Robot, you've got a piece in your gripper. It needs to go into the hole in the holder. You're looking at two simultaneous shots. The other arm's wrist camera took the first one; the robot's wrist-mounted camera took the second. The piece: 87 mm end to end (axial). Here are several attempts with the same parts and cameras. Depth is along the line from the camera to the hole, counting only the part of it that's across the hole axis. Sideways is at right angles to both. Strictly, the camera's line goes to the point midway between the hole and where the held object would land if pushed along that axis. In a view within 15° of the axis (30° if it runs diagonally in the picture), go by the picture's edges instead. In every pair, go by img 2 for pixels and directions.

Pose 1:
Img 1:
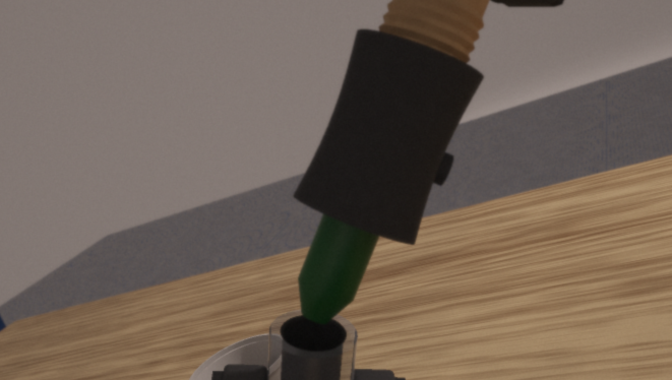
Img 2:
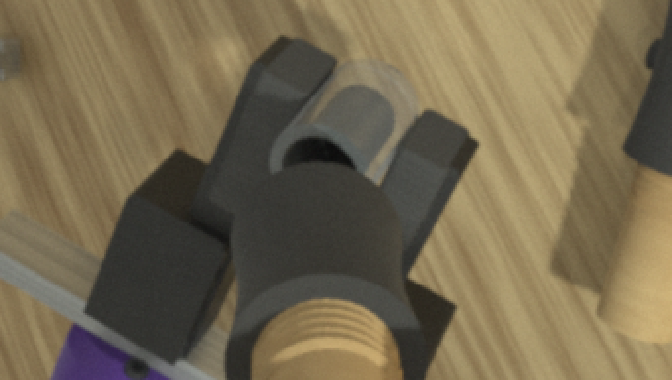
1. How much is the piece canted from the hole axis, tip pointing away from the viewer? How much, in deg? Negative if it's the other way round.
18
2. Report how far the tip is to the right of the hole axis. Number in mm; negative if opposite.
0
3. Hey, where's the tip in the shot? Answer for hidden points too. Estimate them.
(311, 181)
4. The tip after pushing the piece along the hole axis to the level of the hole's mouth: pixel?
(319, 171)
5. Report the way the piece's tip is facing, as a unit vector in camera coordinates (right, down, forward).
[0.00, -0.35, 0.94]

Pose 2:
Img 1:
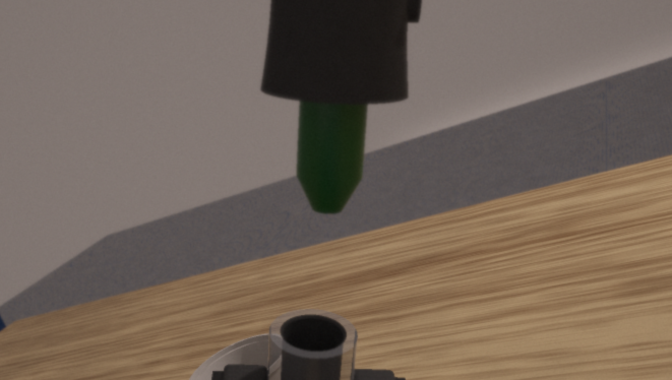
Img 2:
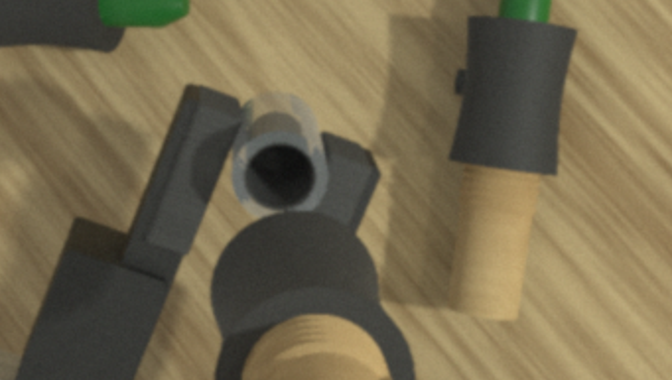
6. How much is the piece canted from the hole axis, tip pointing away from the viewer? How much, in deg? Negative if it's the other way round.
5
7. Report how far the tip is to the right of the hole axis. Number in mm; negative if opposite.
0
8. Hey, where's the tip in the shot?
(285, 247)
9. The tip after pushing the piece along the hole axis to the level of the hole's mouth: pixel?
(279, 189)
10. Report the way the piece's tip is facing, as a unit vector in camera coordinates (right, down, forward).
[-0.06, -0.19, 0.98]

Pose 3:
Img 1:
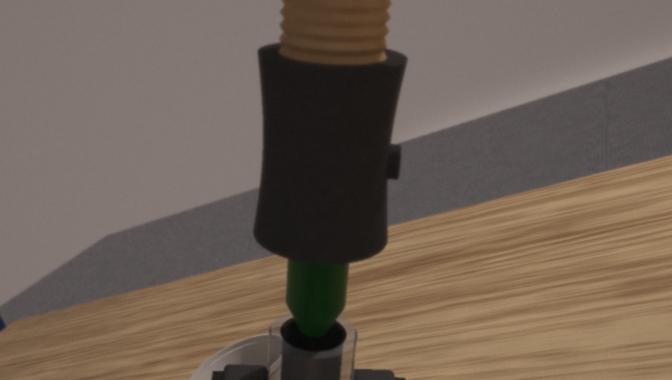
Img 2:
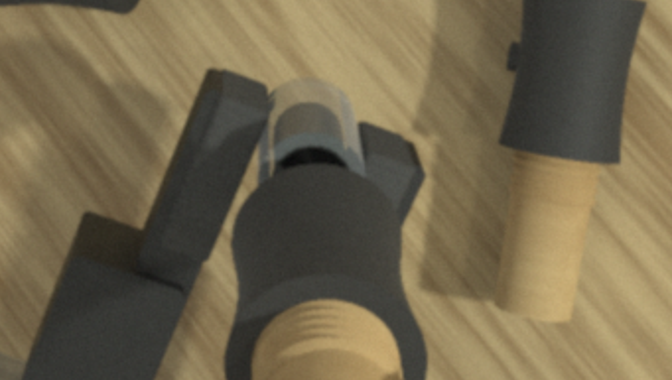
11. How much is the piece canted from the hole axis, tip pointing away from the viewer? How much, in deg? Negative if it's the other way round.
0
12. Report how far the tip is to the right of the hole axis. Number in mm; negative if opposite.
0
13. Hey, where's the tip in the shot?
(312, 184)
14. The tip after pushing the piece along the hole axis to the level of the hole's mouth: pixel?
(312, 182)
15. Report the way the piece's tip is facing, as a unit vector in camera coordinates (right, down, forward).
[0.00, -0.34, 0.94]

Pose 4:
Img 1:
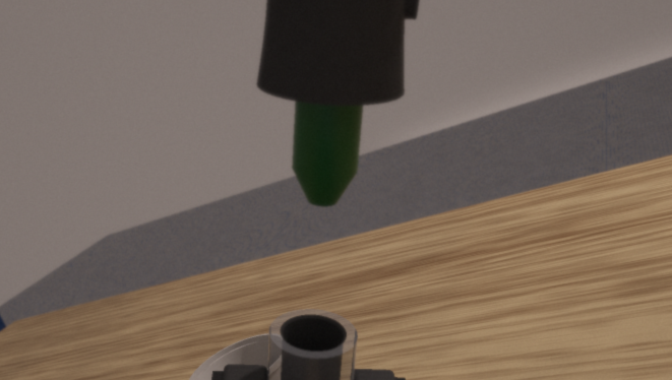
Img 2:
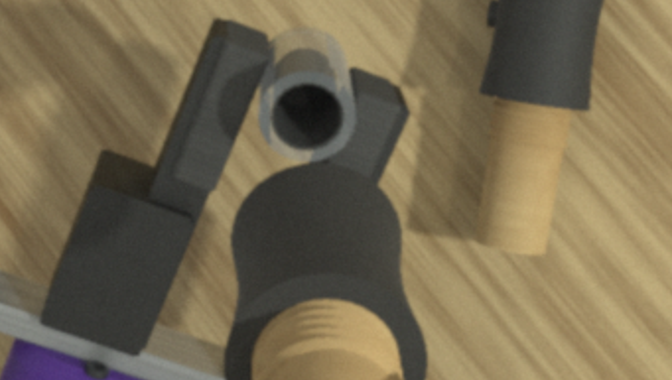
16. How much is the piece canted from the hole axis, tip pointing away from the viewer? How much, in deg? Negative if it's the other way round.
0
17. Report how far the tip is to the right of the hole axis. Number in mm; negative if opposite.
0
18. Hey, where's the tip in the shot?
(311, 181)
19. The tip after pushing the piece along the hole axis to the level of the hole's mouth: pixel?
(307, 117)
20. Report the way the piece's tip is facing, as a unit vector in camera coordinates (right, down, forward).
[0.00, -0.35, 0.94]

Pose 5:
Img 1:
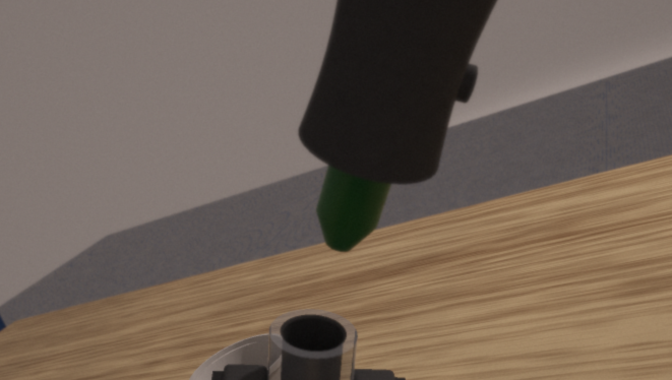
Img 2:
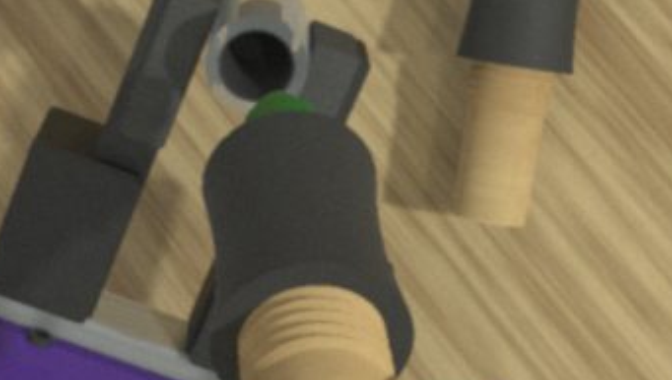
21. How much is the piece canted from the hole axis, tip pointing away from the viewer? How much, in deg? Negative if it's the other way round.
-11
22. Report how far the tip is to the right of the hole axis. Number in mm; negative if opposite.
4
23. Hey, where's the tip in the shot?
(278, 105)
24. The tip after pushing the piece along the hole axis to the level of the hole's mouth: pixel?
(280, 66)
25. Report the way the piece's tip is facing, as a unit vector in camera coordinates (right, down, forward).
[-0.07, -0.52, 0.85]
